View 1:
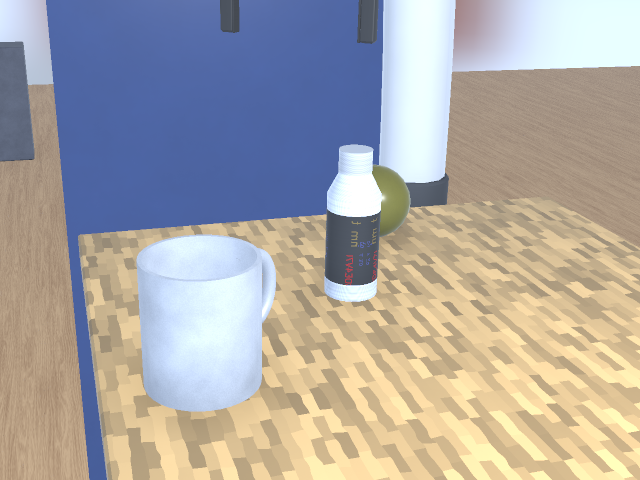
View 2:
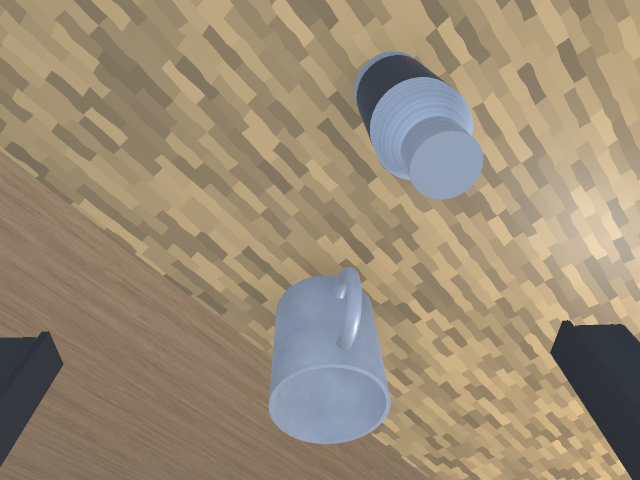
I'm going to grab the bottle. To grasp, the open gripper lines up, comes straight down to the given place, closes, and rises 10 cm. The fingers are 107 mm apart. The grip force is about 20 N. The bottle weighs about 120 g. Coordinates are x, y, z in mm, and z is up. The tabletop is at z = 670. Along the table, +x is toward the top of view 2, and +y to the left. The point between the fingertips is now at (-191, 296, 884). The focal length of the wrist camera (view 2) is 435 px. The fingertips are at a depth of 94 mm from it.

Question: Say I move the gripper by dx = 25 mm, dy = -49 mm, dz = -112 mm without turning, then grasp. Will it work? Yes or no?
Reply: No

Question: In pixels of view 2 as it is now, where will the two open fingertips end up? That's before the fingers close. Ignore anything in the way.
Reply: (294, 96) and (554, 94)
